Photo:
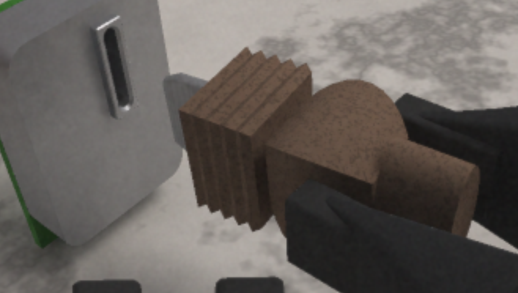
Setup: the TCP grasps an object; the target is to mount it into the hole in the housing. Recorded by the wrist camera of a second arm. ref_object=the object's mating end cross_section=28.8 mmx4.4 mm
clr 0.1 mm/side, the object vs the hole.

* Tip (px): (173, 110)
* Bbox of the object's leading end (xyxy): [161, 73, 183, 144]
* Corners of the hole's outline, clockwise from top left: (104, 34), (116, 27), (132, 103), (121, 110)
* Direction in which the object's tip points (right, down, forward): [-0.78, -0.33, 0.53]
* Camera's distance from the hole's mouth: 22.5 cm
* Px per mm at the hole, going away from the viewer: 2.2
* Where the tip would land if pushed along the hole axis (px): (108, 77)
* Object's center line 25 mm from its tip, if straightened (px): (238, 143)
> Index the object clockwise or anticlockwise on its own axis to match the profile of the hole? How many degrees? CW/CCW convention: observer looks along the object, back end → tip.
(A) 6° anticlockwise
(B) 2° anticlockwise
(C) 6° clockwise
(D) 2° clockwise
D
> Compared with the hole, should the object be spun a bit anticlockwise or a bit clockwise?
clockwise
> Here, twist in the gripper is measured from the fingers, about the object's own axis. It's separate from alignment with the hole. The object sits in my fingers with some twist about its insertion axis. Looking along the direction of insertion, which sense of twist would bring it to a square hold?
Clockwise
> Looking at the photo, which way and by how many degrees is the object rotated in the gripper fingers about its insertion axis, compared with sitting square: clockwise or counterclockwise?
counterclockwise, 2°
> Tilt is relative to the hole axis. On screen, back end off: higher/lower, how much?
Higher, 5°
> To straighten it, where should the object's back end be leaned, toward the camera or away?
It should be leaned toward the camera.
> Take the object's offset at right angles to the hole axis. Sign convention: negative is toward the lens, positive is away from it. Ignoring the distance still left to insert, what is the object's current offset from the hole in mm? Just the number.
-3
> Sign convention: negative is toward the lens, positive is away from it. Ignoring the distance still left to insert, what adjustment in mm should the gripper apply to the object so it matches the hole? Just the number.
3
